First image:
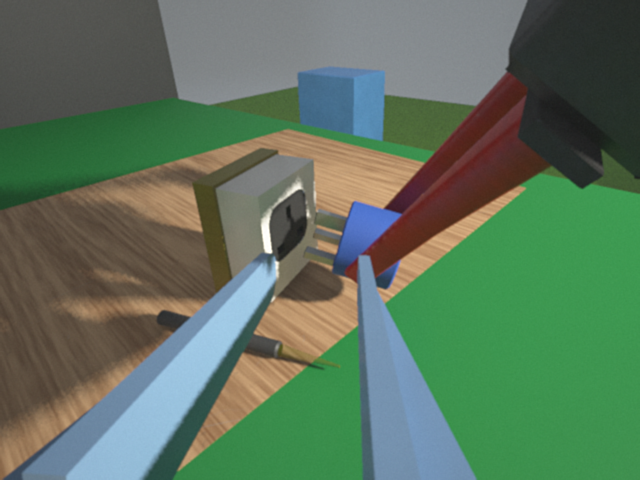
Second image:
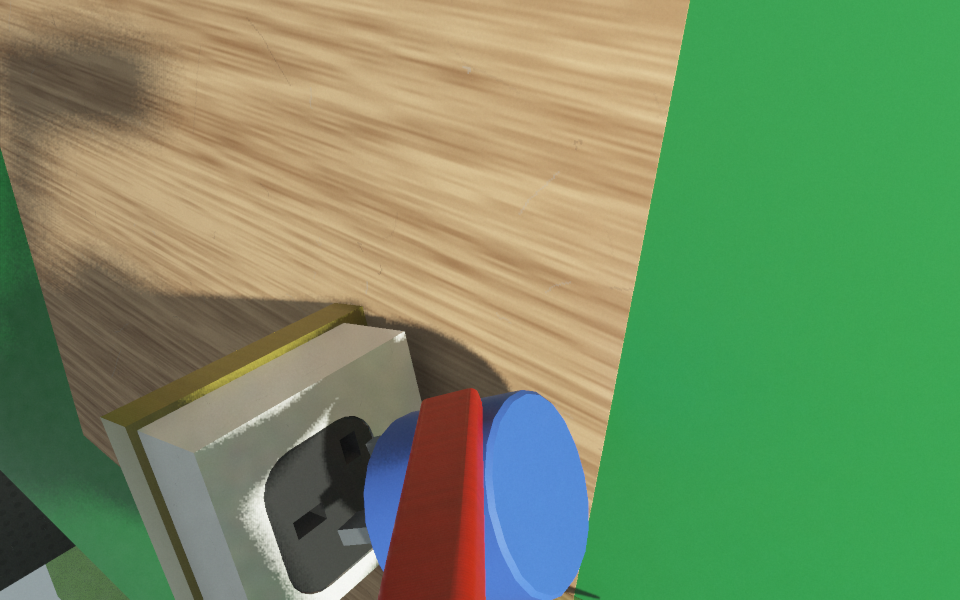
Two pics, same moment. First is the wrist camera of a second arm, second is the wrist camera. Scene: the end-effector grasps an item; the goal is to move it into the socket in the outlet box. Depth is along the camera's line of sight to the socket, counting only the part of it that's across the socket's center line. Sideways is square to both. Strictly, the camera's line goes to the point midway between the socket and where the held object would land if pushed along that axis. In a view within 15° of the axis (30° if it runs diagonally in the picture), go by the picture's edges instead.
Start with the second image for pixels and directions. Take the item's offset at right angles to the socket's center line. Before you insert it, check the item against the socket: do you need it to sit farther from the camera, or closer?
Farther
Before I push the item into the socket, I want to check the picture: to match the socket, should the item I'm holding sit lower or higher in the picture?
lower
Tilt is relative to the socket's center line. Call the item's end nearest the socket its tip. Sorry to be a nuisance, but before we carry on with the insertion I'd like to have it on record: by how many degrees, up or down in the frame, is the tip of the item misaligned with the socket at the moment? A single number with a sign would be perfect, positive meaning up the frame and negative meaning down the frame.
-19°
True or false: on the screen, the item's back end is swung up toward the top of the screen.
True
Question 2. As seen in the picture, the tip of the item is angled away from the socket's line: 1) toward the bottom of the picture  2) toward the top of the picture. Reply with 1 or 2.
1
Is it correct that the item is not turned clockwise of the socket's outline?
No
